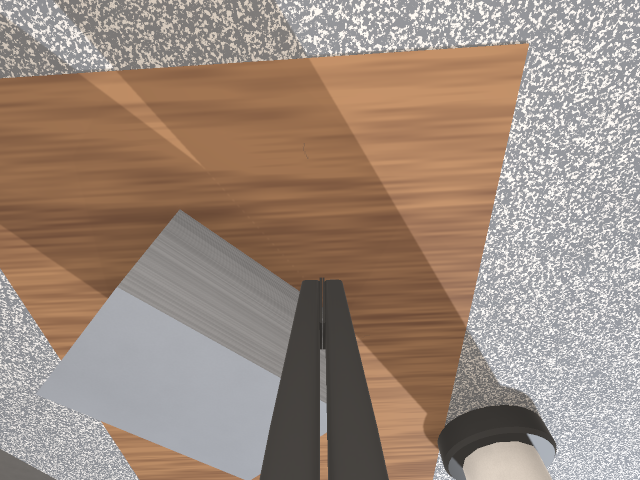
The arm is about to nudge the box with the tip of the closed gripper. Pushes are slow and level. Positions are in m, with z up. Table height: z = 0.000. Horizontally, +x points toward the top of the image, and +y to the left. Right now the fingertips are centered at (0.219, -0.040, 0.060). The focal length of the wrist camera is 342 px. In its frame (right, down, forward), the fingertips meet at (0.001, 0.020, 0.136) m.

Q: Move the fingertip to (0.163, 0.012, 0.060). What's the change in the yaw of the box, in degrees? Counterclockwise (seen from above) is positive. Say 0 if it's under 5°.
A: 0
